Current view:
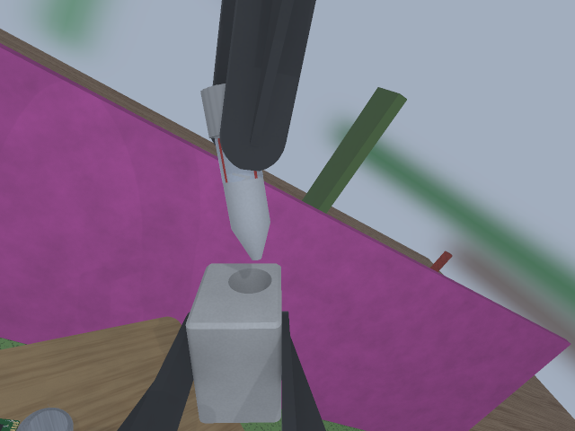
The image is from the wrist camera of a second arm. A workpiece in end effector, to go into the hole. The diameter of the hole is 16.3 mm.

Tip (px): (256, 258)
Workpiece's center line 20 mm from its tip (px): (247, 204)
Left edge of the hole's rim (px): (228, 281)
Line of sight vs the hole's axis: 55.1°
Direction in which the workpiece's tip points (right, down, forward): [0.15, 0.97, 0.19]
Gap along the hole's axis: 0.010 m
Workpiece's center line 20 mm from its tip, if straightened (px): (255, 208)
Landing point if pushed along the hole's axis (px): (257, 282)
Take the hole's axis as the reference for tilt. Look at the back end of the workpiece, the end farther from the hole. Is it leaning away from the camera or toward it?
Away
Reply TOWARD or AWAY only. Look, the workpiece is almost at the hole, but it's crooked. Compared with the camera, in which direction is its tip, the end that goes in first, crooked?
TOWARD
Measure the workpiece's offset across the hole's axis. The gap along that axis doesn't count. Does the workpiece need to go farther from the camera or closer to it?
Farther from the camera, by 1 mm.
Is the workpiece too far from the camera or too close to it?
Too close to the camera, by 1 mm.
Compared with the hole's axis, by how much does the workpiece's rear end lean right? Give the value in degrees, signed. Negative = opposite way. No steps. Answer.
-7.5
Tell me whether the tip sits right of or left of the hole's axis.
Right
